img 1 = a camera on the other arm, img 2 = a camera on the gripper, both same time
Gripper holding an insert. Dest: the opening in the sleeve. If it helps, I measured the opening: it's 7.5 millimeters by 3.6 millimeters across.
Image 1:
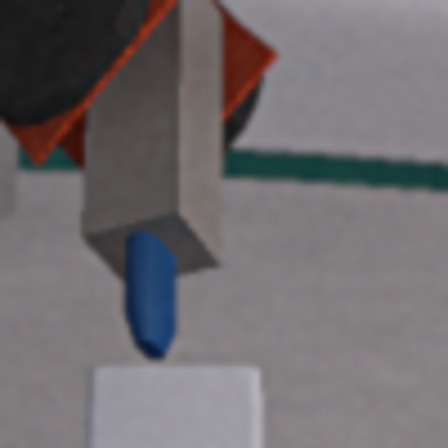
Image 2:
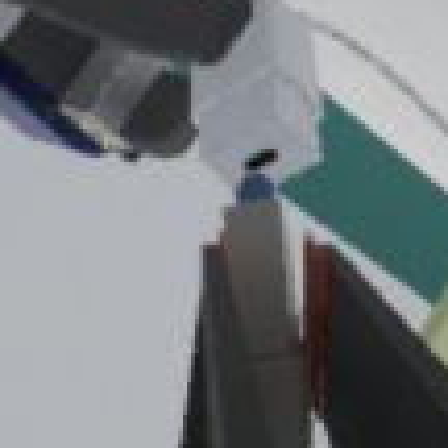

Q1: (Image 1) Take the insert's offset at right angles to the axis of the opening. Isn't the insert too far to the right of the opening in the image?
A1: No
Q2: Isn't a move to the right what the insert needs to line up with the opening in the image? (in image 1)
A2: Yes
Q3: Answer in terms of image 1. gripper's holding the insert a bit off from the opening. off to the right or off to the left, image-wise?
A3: to the left
